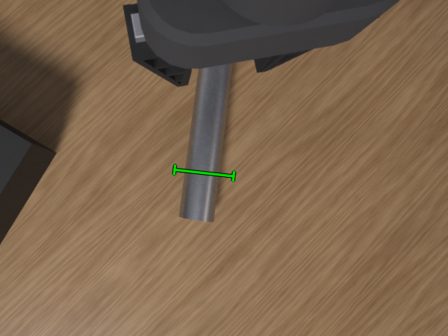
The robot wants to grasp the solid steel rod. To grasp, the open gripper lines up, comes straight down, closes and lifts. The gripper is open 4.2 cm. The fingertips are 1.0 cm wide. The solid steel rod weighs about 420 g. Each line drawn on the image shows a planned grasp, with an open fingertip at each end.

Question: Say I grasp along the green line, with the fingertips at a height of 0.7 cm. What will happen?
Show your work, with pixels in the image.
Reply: Open fingertips: [174, 169] and [233, 176]
Way in: clear.
The fingers overlap it by 1.7 cm from their tips.
Width at the pads: 2.3 cm
Once gripped, the pads press on it head-on.
Weight: about 420 g
Center of mass: [206, 133], 2.7 cm horizontally from the middle of where it's gripped
The pads can hold that.
Answer: It's held firmly, and lifts cleanly.
